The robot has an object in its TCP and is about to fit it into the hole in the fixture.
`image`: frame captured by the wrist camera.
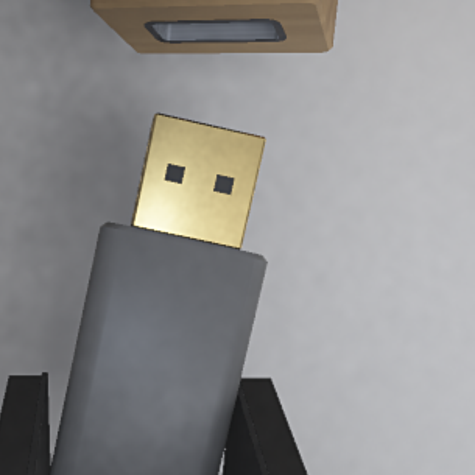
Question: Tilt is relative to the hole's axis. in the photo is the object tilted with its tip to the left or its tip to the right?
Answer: right
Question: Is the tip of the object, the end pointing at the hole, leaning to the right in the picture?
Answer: Yes
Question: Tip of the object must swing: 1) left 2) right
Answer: 1
